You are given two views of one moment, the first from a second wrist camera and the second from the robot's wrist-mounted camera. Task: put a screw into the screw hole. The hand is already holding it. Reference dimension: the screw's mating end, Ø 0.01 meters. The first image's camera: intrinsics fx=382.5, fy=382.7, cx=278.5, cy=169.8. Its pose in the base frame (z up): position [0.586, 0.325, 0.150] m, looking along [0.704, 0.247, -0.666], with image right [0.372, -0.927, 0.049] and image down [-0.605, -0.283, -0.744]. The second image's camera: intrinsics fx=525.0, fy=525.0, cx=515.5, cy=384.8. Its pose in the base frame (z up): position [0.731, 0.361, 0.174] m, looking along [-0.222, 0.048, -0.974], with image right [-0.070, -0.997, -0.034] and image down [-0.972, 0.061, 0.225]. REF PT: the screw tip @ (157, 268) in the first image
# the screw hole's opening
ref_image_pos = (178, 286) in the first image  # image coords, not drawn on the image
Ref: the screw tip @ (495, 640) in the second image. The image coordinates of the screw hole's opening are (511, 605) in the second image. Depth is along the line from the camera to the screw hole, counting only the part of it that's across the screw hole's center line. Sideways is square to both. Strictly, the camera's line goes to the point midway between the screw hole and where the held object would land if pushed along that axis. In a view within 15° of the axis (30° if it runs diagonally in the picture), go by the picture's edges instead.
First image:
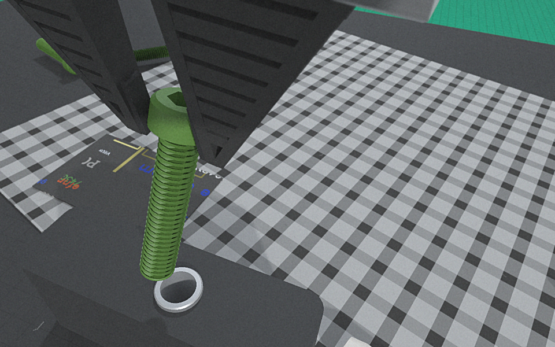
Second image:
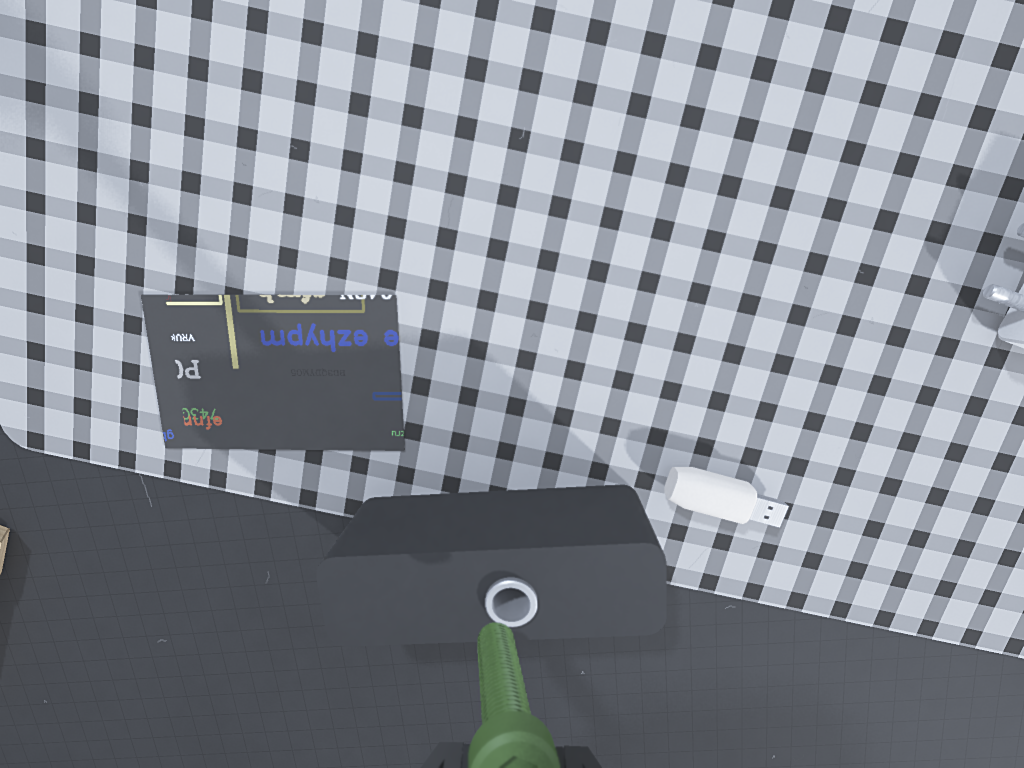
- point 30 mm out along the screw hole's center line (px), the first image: (163, 224)
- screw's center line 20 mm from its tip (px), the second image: (500, 678)
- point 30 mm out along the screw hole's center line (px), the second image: (505, 687)
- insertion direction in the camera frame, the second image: [0.03, -0.23, 0.97]
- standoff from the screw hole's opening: 11.0 mm
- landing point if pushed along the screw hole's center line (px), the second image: (498, 613)
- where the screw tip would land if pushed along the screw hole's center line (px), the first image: (162, 288)

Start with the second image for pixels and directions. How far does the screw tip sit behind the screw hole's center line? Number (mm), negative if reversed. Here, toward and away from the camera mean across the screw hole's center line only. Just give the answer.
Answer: 3.1

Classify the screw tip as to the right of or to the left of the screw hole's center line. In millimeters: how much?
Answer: 3.5 mm left

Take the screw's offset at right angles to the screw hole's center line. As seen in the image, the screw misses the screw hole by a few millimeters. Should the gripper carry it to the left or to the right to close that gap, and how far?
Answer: To the right, 3.5 mm

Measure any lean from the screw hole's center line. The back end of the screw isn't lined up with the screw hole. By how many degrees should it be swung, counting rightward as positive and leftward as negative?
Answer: -6°

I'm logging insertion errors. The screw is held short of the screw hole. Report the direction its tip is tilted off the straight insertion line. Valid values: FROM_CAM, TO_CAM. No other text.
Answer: FROM_CAM

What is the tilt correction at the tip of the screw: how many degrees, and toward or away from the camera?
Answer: 16° toward the camera
